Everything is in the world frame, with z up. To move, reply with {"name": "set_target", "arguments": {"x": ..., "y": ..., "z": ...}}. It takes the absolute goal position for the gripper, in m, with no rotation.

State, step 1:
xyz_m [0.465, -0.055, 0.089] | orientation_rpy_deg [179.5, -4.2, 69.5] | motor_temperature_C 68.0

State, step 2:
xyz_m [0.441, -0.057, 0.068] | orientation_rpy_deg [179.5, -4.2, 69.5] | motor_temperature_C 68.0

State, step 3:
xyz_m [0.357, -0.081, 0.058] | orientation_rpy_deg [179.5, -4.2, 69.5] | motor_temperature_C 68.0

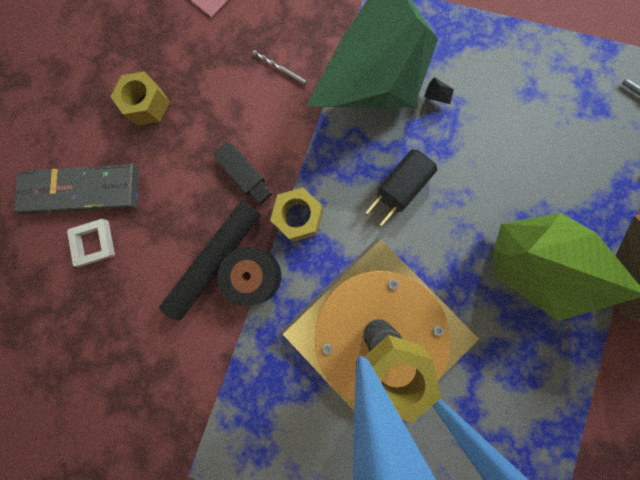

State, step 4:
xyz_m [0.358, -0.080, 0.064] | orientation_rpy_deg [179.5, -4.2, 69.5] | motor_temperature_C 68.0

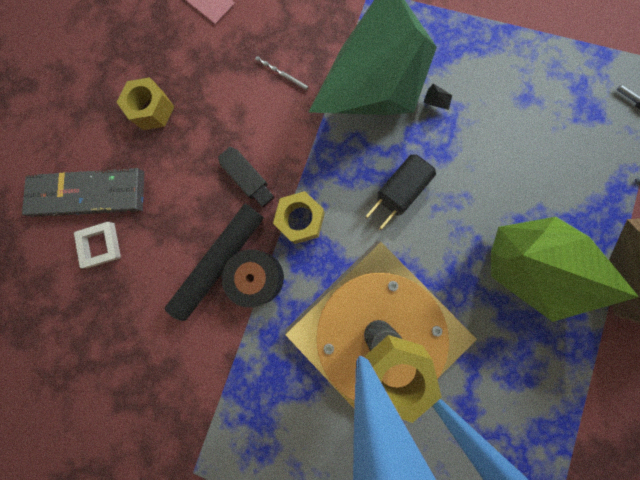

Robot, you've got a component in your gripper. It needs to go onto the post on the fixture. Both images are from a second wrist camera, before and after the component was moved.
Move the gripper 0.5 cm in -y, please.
{"name": "set_target", "arguments": {"x": 0.358, "y": -0.085, "z": 0.064}}

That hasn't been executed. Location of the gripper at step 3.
[0.357, -0.081, 0.058]
